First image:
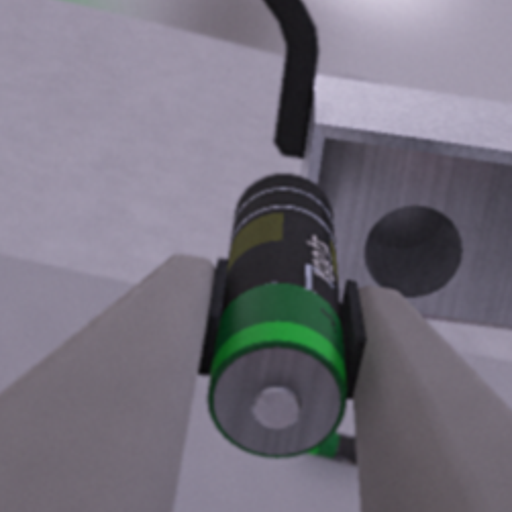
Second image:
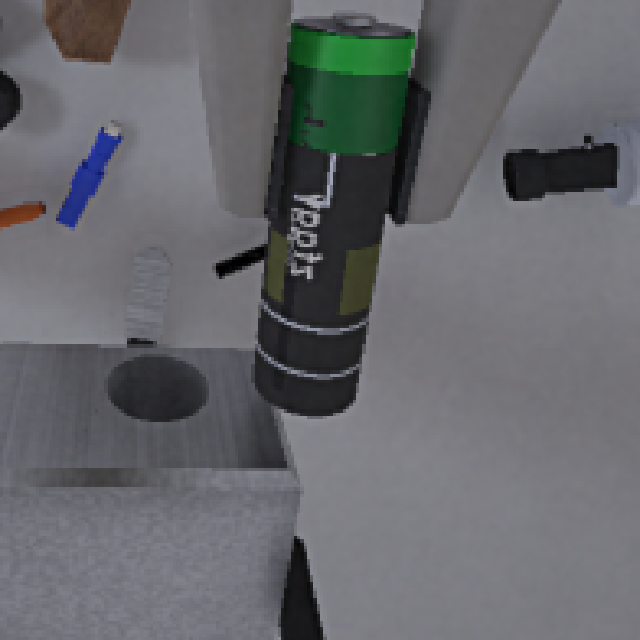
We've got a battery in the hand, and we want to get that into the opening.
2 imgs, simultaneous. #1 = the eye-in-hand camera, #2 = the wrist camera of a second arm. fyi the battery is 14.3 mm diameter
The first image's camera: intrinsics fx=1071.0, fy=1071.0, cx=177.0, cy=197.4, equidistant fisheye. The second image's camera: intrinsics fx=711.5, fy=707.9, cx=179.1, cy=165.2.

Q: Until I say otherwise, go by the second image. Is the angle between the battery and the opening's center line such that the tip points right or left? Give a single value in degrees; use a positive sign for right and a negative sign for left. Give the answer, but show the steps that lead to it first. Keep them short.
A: Tip at x=303, y=385
50 mm back along its center line: x=352, y=25
If it were straight, that would be at x=362, y=27
The difference has a component of 9.7 px left
At about 8.84 px/mm, that's 9.7 / 8.84 = 1.1 mm
Its tail end leans asin(1.1 / 50) = 1° that way, so its tip points right
=> 1
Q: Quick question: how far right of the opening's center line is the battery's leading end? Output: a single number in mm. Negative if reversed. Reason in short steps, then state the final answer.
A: Tip at x=303, y=385, opening at x=157, y=386
Gap along the axis ≈ 3.6 mm
Pushed straight in, it lands at x=300, y=406
Its miss has a component of 144.0 px right
Scale that way ≈ 7.07 px/mm
Offset = 144.0 / 7.07 = 20.4 mm
=> 20.4
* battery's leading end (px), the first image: x=283, y=219
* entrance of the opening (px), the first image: x=413, y=252
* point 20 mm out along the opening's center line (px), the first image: x=426, y=309
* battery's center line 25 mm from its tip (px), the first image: x=281, y=295
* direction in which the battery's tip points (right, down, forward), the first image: [0.10, -0.36, 0.93]
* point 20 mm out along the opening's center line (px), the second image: x=167, y=263
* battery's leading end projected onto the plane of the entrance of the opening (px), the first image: x=284, y=210
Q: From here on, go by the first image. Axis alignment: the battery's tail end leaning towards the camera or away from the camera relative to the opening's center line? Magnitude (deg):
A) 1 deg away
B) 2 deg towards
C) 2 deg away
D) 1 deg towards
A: C
